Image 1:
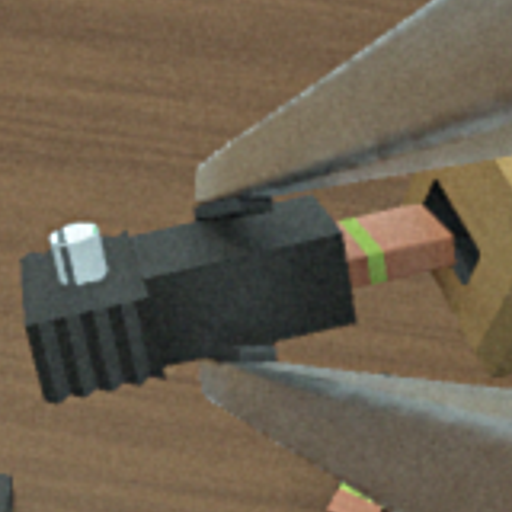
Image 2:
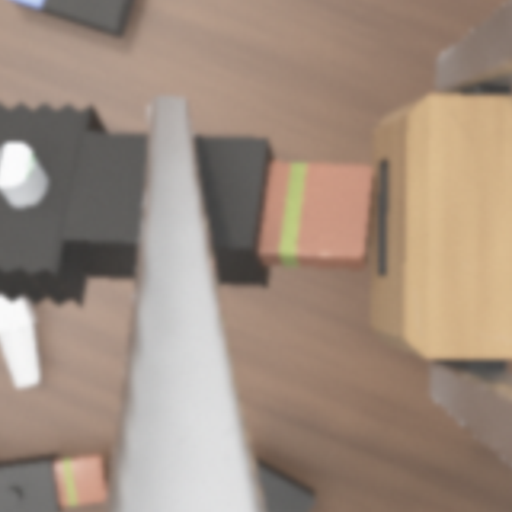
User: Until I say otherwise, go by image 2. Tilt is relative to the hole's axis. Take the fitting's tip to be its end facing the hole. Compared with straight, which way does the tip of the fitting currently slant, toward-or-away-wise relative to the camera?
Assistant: Toward the camera
